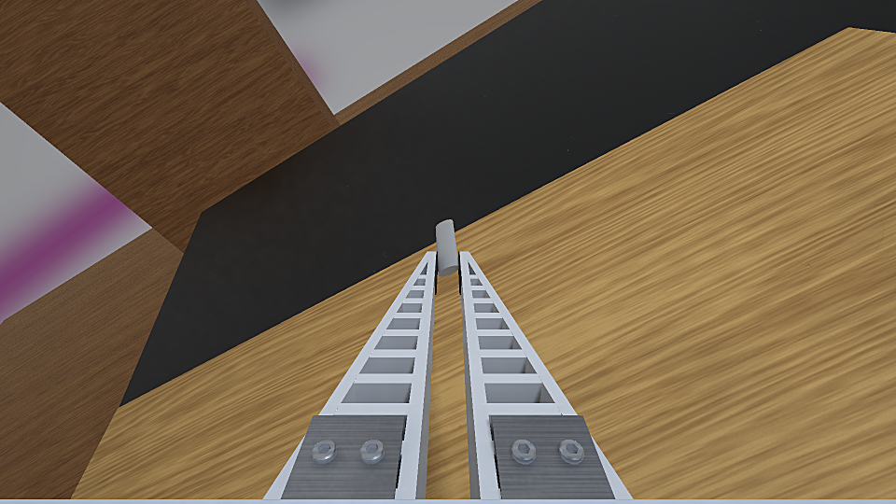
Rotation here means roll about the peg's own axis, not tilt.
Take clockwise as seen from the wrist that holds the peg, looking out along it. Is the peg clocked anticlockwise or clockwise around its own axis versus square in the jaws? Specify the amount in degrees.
anticlockwise, 25.5 degrees
